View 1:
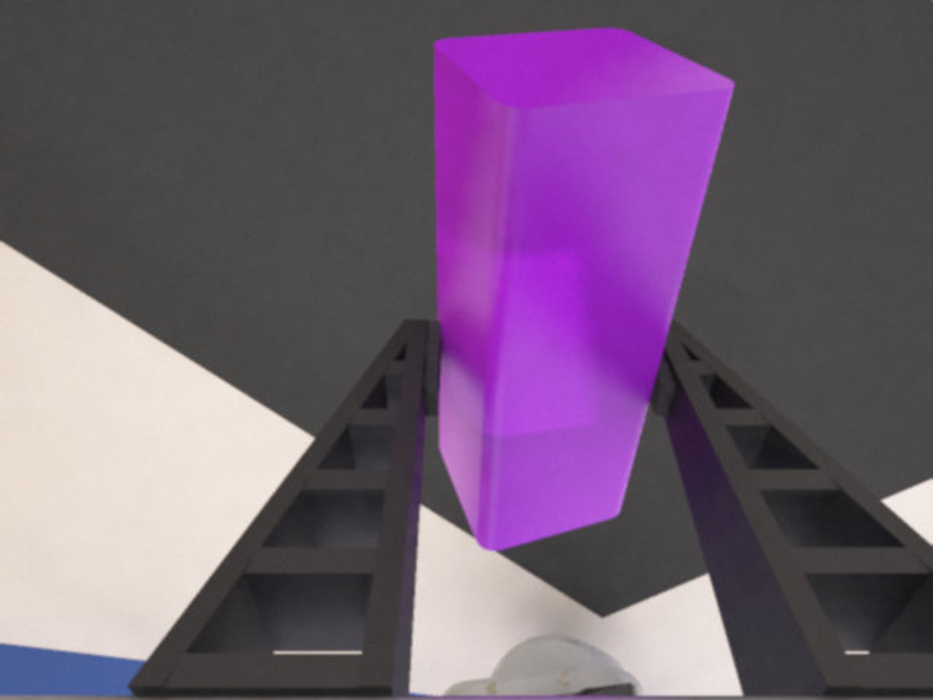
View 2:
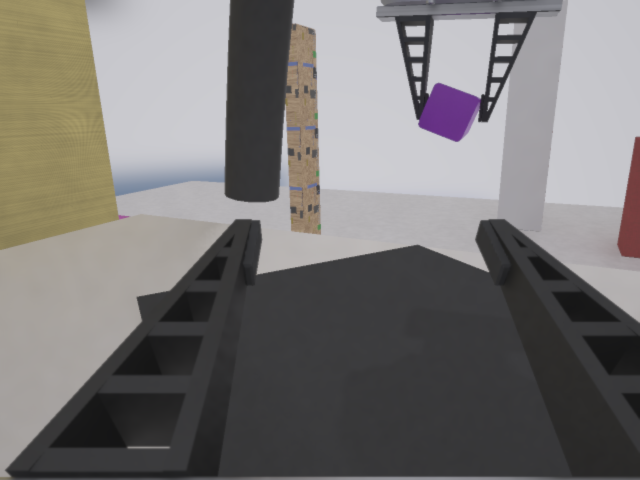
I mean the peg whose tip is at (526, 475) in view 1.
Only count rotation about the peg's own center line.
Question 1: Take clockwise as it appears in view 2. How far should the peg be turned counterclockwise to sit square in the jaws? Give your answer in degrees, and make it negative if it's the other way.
18
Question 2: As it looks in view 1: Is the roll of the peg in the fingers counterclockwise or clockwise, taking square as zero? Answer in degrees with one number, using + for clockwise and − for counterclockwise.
-18
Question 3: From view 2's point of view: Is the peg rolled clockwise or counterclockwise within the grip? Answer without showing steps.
Clockwise
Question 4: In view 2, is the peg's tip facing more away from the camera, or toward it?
Toward
